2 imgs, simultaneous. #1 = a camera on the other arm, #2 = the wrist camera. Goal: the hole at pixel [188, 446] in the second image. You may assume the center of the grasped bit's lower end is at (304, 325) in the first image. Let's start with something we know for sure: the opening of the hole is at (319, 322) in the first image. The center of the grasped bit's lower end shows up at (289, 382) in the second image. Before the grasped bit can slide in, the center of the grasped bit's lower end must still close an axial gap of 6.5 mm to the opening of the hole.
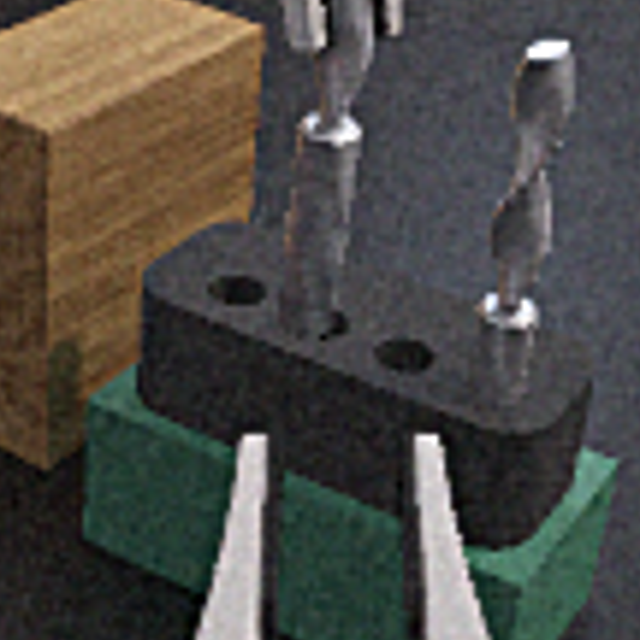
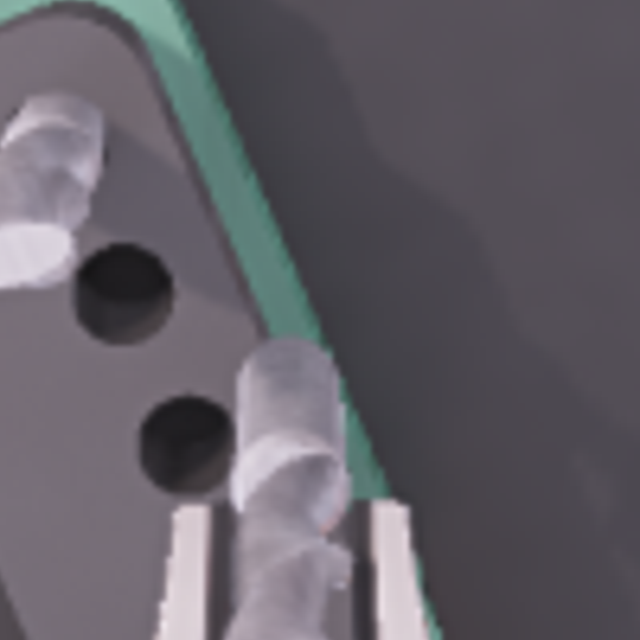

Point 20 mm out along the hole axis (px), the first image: (330, 213)
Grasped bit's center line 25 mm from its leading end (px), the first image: (323, 179)
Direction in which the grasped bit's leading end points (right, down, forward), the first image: [-0.11, 0.92, 0.36]
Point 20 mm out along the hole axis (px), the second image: (188, 509)
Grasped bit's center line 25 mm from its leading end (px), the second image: (290, 458)
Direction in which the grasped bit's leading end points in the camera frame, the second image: [0.01, -0.05, 1.00]
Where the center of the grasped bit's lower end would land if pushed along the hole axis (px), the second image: (286, 365)
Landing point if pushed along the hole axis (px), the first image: (300, 361)

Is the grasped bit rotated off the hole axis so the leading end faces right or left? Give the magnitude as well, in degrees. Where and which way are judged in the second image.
2° right

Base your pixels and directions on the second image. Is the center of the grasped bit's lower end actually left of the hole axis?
No

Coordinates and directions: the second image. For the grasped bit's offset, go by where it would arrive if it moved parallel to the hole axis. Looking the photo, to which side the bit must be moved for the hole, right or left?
Left

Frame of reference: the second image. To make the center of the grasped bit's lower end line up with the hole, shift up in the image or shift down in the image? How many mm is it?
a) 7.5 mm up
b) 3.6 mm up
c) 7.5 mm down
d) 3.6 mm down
c

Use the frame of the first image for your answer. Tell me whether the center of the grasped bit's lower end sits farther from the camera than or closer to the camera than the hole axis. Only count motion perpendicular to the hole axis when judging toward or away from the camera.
Closer
